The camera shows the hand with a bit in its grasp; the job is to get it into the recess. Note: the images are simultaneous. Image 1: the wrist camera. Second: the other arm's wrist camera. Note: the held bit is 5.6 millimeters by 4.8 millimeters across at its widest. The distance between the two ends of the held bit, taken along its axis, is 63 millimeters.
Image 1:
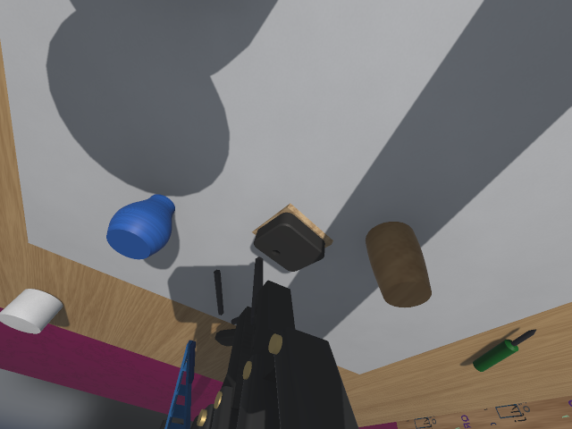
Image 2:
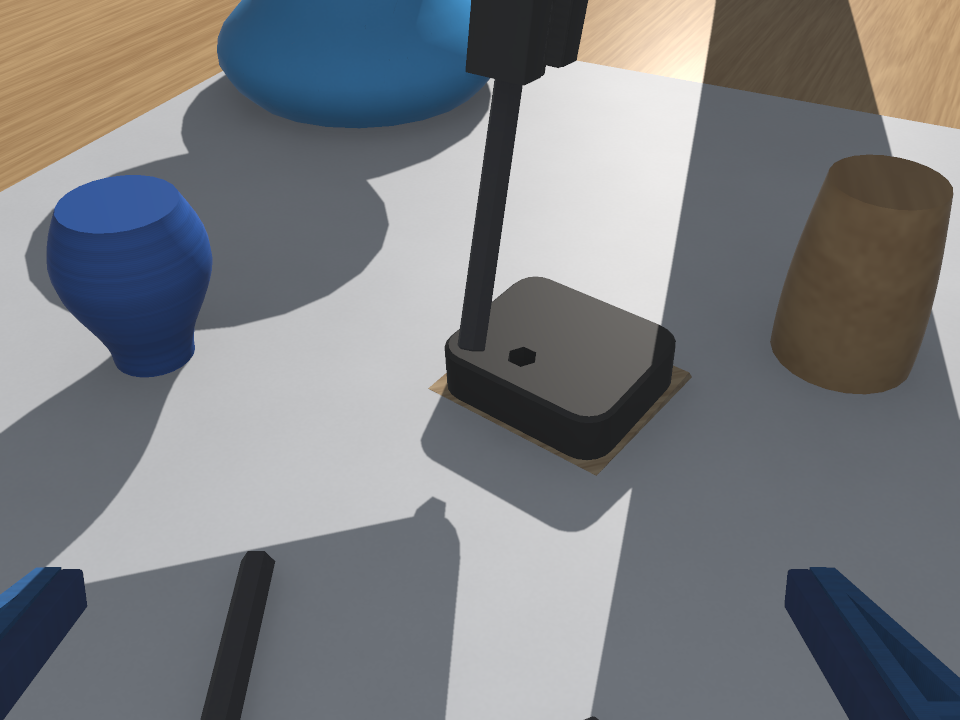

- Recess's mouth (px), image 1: (276, 252)
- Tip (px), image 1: (259, 260)
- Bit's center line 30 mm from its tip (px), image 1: (258, 281)
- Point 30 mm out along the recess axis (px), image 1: (265, 295)
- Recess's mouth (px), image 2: (522, 356)
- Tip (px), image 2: (470, 349)
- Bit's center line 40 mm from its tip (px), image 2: (501, 131)
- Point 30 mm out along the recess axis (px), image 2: (520, 224)
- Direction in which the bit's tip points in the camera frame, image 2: [-0.14, 0.98, 0.14]
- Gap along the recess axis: 5.5 mm
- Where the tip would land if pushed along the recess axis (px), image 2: (472, 371)
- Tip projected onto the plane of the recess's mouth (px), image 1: (261, 253)

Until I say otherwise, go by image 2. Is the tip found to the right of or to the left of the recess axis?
Left

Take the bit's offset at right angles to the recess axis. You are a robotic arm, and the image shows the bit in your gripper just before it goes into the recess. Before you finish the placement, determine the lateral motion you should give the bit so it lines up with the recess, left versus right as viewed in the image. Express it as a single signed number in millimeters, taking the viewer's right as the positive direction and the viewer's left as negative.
+9.7 mm

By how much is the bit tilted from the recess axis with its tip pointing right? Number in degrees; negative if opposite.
-10

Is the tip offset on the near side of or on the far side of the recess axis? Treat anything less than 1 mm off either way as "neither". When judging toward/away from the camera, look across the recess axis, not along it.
Near side

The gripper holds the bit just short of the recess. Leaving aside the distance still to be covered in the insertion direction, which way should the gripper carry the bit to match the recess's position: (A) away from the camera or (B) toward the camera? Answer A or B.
A

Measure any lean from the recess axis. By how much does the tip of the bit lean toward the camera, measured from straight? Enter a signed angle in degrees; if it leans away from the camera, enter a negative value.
33°

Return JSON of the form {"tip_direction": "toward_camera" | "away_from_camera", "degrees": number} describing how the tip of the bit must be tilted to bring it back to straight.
{"tip_direction": "away_from_camera", "degrees": 33}

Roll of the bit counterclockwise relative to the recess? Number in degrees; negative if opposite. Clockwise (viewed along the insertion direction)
13

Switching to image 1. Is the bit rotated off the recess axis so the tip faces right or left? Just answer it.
Left
